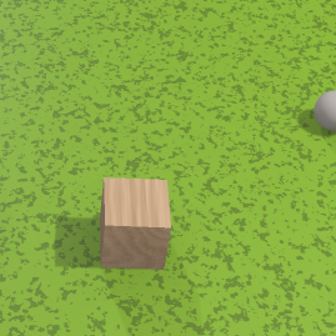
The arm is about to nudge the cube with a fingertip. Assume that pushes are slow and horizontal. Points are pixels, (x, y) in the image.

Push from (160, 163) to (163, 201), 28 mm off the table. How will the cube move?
It slides, and turns clockwise by about 35° (seen from above).
